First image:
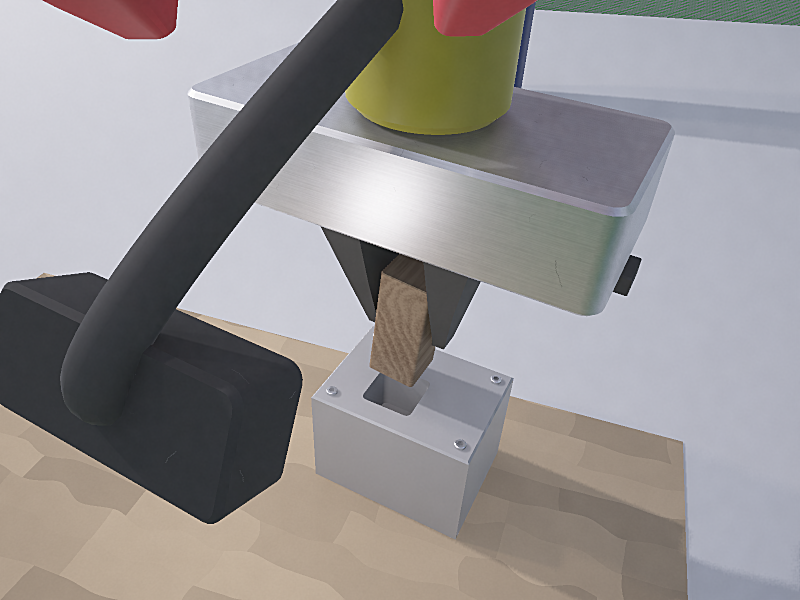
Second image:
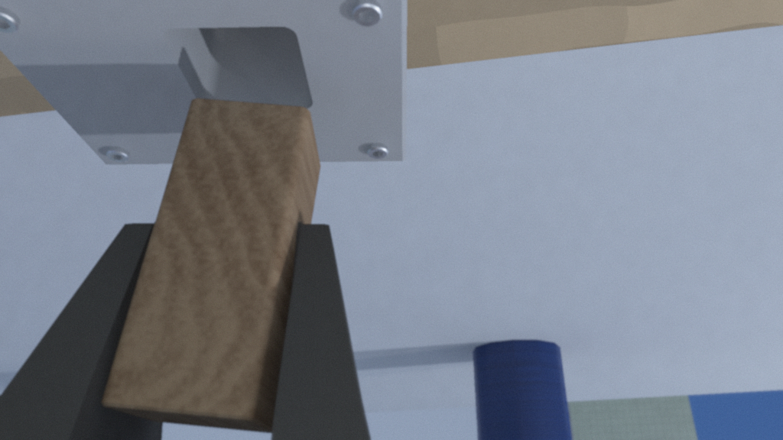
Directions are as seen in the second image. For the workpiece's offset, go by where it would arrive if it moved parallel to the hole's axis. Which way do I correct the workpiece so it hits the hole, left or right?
left
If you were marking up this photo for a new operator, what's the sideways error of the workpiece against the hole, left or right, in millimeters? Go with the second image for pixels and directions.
Right, 3.8 mm
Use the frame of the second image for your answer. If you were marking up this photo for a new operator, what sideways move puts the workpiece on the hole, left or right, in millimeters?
Left, 3.8 mm
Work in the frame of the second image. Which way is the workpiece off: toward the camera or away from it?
Away from the camera, 5.8 mm.
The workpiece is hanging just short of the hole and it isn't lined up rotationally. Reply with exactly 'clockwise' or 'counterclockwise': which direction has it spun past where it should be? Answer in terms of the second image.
clockwise
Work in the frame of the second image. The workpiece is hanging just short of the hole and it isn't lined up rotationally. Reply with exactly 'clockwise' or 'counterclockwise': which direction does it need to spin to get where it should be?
counterclockwise
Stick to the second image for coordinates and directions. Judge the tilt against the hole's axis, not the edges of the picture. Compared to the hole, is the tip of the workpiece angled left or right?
Right.
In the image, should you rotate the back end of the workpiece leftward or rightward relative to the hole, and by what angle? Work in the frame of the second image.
Rightward, 5°
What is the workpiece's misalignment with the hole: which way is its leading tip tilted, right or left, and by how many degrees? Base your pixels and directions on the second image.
Right, 5 degrees
